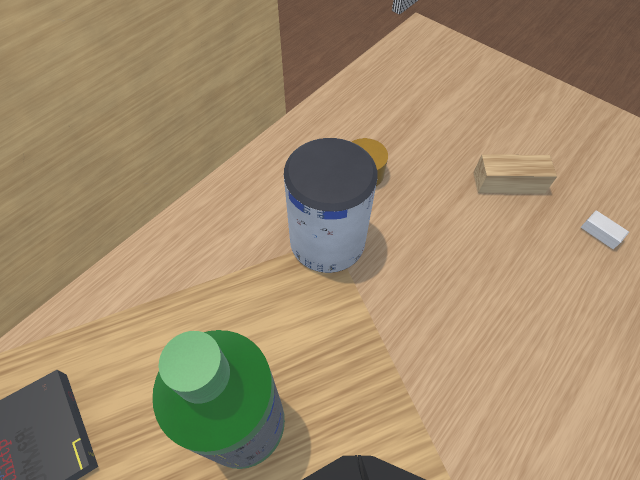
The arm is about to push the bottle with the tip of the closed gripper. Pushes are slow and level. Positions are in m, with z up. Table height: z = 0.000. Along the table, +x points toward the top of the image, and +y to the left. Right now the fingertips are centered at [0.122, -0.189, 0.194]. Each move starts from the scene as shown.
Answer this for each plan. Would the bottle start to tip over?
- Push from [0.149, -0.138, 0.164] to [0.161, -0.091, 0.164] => Yes
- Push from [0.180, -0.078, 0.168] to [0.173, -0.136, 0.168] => Yes
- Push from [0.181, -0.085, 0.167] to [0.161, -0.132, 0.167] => Yes
